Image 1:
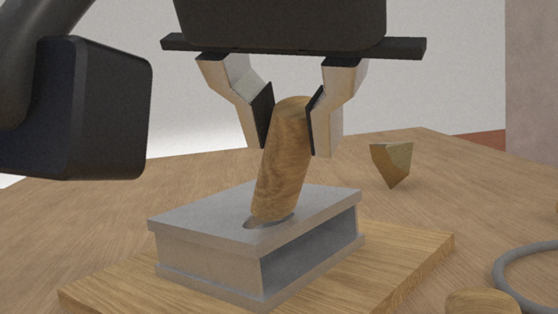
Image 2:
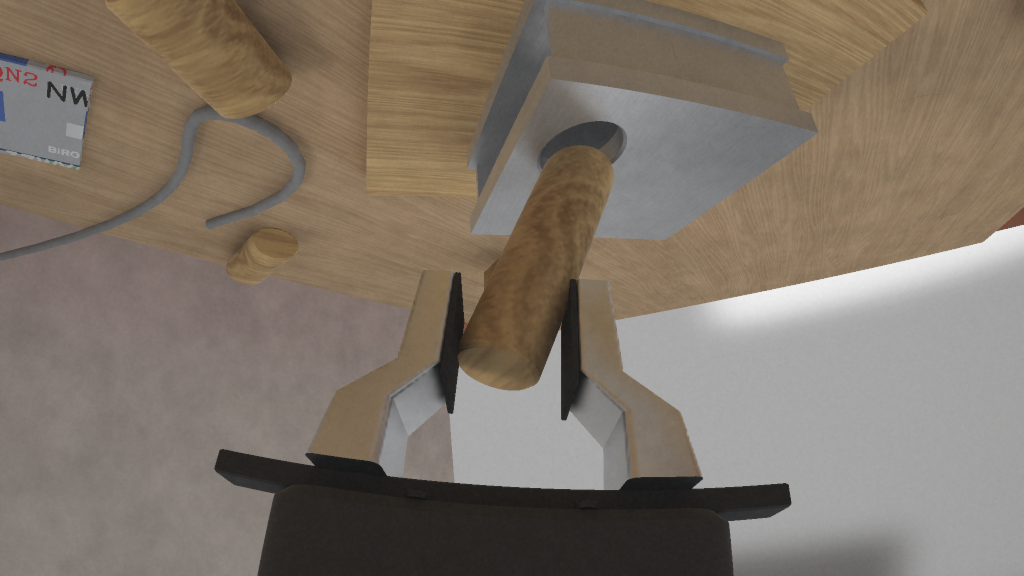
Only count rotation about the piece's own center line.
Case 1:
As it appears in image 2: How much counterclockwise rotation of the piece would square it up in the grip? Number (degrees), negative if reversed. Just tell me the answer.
17

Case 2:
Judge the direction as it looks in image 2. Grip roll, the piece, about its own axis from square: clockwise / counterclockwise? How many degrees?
17° clockwise

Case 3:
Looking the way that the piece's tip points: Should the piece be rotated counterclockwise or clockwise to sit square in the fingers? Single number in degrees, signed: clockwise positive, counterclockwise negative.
-17

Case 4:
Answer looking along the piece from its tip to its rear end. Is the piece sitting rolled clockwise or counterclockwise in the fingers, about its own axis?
counterclockwise

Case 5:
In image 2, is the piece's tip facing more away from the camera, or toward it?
away
